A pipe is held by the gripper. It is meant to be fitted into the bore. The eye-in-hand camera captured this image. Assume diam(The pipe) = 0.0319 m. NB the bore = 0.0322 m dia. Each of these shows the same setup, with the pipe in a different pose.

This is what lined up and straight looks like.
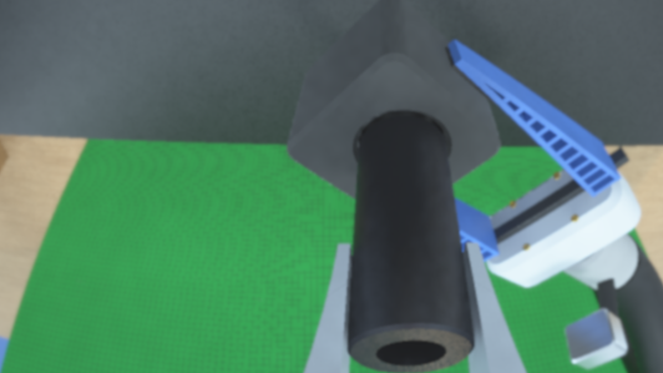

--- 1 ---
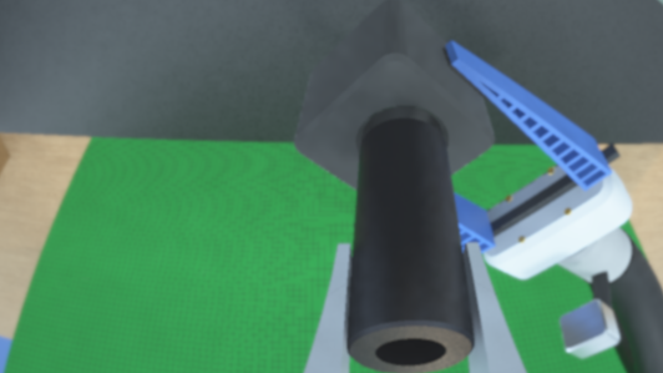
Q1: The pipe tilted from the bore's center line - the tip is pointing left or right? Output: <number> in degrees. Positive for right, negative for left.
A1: 0

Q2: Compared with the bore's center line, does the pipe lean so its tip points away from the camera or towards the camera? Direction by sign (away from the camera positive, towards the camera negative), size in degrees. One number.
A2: 1
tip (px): (403, 153)
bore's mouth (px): (402, 143)

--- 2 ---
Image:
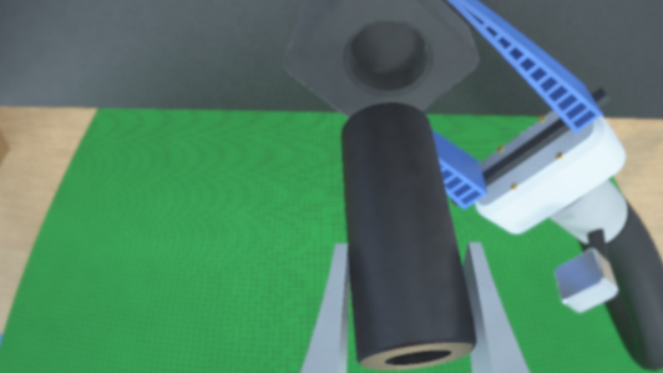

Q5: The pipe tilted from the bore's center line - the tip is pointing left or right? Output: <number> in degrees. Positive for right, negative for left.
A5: -6

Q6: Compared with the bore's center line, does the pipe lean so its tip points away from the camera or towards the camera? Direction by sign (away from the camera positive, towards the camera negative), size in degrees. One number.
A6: -10

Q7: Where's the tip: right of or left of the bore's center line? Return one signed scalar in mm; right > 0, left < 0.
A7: -1
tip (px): (386, 134)
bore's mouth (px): (388, 60)

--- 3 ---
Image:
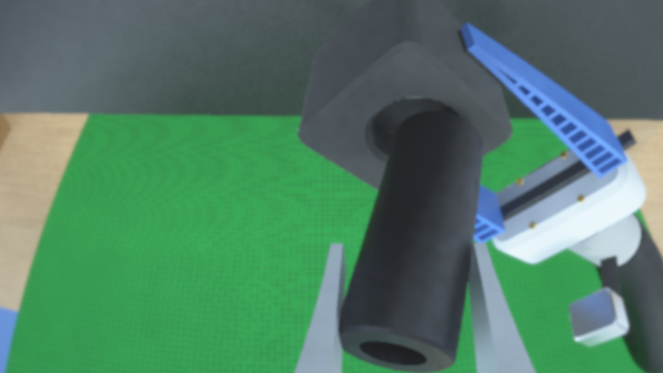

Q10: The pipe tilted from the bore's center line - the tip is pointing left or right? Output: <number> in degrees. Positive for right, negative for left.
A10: 13

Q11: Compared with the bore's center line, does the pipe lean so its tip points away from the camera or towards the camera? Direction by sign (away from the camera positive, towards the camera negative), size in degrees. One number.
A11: 2

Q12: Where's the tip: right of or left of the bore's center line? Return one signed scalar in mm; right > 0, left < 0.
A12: 8
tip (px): (438, 145)
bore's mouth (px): (414, 135)

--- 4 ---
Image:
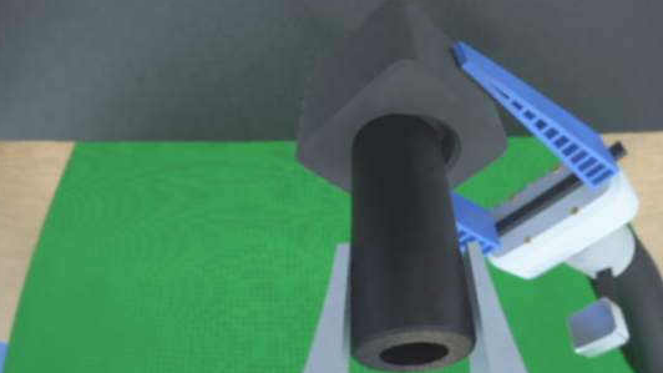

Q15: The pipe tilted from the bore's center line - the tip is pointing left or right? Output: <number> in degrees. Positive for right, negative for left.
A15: 0

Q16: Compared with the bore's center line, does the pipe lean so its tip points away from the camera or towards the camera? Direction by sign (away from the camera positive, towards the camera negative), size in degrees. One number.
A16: 0

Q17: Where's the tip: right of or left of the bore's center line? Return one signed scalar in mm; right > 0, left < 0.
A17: -6
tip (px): (396, 148)
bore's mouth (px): (412, 153)

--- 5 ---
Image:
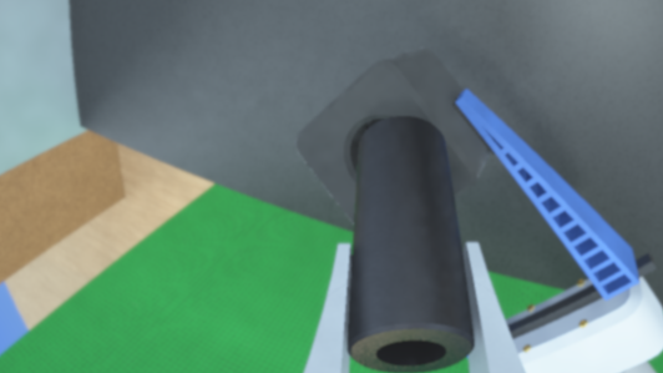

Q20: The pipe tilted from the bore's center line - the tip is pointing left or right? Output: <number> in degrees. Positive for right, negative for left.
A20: -21

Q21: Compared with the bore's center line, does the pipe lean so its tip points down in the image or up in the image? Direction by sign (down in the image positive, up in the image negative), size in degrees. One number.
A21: -22

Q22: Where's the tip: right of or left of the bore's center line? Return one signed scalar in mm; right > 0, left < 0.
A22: 11
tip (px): (402, 151)
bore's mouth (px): (384, 159)

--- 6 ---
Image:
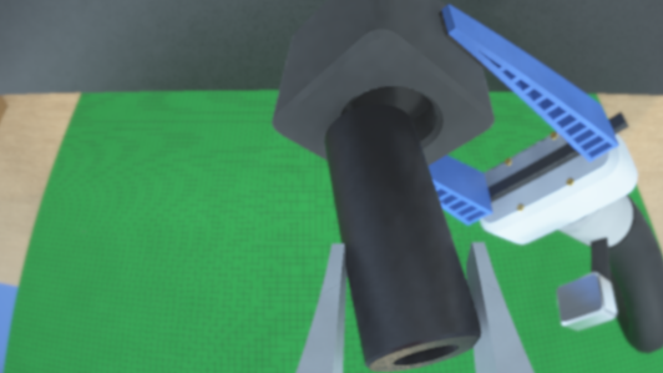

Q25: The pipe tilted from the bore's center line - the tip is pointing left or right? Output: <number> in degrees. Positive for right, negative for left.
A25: -12

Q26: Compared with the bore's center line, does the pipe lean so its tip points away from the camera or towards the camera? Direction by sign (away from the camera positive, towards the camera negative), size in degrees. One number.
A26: 0

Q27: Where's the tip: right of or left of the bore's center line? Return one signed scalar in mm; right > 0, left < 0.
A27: -8
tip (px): (369, 137)
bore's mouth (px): (391, 124)

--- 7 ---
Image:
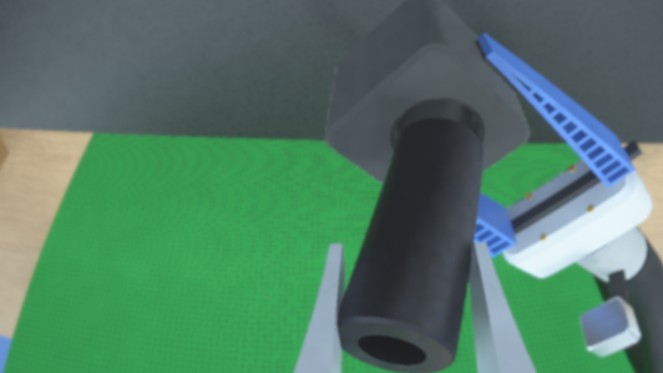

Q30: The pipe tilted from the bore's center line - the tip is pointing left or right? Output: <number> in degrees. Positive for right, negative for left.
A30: 14

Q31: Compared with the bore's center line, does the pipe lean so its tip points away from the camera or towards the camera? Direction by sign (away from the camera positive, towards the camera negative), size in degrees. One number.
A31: 3

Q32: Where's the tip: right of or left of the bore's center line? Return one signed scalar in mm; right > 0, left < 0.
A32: 0
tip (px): (440, 153)
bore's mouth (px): (437, 136)
